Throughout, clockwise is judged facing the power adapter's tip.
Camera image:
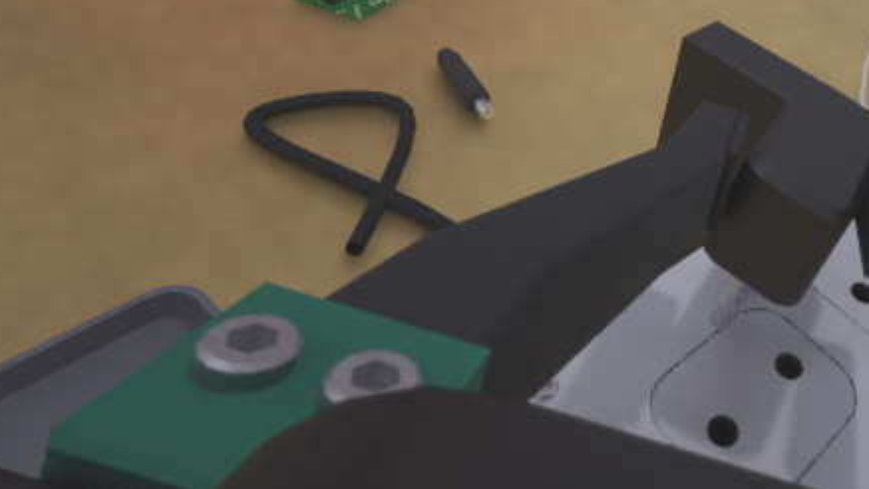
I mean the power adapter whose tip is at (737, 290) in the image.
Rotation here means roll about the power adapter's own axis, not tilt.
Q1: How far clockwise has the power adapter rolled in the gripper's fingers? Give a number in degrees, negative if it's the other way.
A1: -13
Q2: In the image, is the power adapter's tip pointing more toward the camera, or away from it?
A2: Away
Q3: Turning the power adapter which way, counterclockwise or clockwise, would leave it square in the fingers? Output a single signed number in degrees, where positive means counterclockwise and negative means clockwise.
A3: -13
